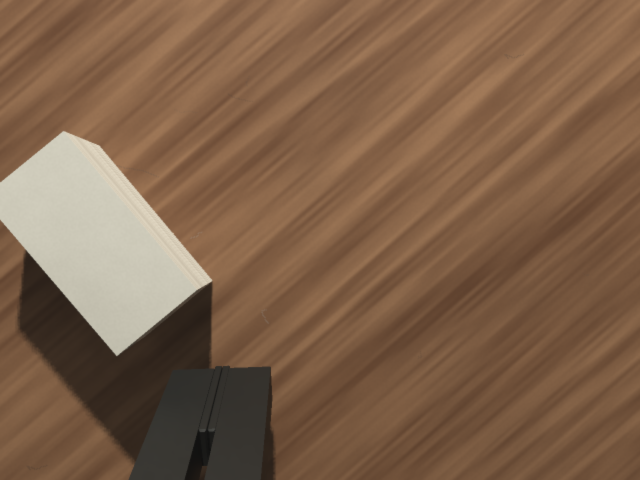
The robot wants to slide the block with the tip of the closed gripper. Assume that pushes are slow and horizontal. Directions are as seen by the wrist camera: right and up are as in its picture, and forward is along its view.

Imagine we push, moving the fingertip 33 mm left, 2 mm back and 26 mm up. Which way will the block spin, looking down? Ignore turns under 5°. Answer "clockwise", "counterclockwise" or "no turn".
clockwise

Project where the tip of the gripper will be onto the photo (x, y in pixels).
[118, 301]

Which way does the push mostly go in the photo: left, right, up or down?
left
